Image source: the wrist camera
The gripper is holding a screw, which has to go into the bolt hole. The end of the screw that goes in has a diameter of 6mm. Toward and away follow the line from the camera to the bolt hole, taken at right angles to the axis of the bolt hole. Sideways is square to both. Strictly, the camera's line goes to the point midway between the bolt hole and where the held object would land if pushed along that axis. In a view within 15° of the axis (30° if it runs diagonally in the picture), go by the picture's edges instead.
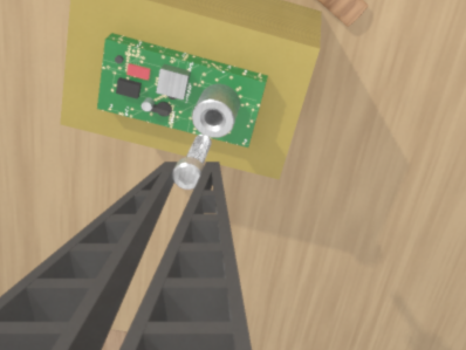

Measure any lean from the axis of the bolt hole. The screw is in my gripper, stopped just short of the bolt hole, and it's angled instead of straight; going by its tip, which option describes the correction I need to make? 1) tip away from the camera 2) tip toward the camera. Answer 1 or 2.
2
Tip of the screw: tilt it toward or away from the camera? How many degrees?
Toward, 4°
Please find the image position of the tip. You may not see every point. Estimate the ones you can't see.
(203, 141)
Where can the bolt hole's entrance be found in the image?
(212, 119)
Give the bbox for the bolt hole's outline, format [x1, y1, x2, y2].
[203, 111, 222, 127]
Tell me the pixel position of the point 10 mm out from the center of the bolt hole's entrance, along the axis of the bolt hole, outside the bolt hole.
(207, 132)
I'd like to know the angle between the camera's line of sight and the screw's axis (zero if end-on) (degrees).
28°
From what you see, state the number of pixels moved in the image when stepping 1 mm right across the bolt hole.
2.7
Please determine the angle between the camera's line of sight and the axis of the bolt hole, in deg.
30°
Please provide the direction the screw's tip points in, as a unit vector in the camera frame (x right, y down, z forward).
[0.00, -0.39, 0.92]
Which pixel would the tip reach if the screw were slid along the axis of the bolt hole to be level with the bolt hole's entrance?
(212, 118)
